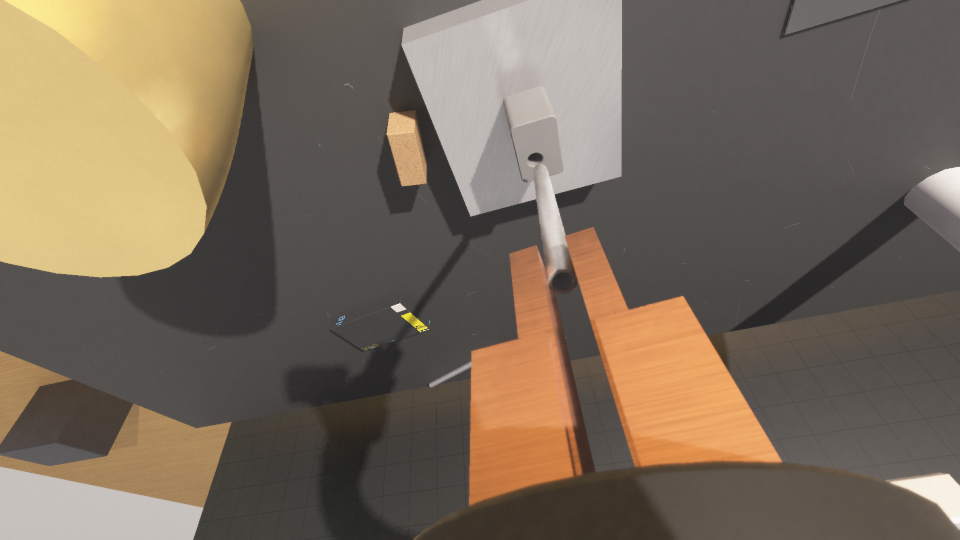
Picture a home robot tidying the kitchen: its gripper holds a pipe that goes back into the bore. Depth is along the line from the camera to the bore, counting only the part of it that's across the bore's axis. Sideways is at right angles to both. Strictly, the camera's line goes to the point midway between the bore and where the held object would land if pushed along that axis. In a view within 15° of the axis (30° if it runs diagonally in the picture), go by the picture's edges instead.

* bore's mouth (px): (535, 160)
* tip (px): (540, 171)
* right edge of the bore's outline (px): (542, 157)
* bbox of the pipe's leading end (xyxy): [532, 164, 547, 178]
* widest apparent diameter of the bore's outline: 15 px
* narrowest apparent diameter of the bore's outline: 12 px
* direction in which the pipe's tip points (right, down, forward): [0.09, -0.47, 0.88]
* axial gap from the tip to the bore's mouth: 11.6 mm
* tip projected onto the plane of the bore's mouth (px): (536, 160)
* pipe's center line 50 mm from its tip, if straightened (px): (556, 227)

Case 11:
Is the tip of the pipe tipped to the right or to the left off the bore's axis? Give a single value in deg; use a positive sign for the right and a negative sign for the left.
1

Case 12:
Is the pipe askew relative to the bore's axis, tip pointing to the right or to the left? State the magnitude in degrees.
right, 1 degree

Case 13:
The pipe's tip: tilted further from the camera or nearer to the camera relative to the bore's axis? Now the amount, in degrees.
further, 24 degrees

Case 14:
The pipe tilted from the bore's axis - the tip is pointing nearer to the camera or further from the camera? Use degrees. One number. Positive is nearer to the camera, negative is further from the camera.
-24
